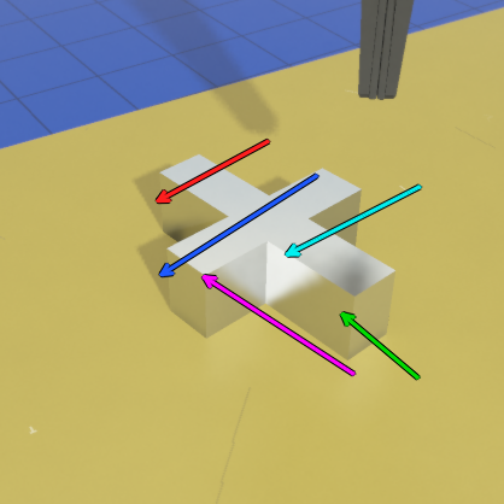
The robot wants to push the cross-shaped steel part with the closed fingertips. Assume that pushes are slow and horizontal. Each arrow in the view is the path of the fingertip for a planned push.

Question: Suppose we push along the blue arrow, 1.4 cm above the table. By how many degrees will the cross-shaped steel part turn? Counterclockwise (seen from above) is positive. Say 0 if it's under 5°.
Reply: 40
